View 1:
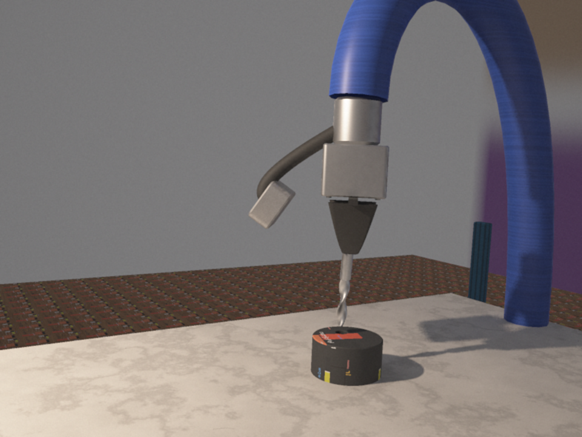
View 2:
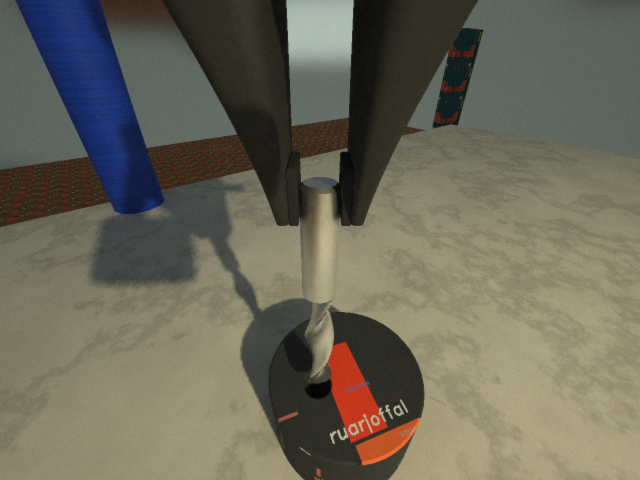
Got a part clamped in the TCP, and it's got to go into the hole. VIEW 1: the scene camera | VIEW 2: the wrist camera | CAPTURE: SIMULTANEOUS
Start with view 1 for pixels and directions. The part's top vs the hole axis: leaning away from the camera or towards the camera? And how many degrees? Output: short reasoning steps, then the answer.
If it were straight, the part would be seen about 74° from end-on
It's seen about 73° from end-on
Its top leans 74 - 73 = 1° towards the camera, so its lower end points away from the camera
So: Towards, 1 degree
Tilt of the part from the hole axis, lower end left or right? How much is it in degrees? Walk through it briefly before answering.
Lower end at (340, 324)
50 mm back along its center line: (345, 274)
If it were straight, that would be at (343, 274)
The difference has a component of 2.6 px right
At about 1.04 px/mm, that's 2.6 / 1.04 = 2.5 mm
Its top leans asin(2.5 / 50) = 3° that way, so its lower end points left
So: Left, 3 degrees
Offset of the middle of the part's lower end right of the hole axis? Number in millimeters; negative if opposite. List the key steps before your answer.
Lower end at (340, 324), hole at (341, 332)
Gap along the axis ≈ 7.8 mm
Pushed straight in, it lands at (339, 332)
Its miss has a component of 1.6 px left
Scale that way ≈ 1.02 px/mm
Offset = 1.6 / 1.02 = 1.6 mm
So: -1.6
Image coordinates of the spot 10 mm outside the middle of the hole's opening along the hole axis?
(342, 322)
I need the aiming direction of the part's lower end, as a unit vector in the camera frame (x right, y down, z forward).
[-0.09, 0.99, 0.12]
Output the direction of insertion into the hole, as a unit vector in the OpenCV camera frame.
[-0.04, 0.99, 0.10]
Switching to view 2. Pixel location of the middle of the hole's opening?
(317, 383)
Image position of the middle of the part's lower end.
(318, 377)
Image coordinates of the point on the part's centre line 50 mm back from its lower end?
(319, 281)
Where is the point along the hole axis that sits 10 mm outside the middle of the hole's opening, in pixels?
(317, 370)
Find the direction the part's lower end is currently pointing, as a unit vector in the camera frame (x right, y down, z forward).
[-0.01, 0.86, 0.51]
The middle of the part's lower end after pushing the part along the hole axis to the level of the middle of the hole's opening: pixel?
(318, 387)
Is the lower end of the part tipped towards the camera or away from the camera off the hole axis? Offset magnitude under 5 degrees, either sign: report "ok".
ok
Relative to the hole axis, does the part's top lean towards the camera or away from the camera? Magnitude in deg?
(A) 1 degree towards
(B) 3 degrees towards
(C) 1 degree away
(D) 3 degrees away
D
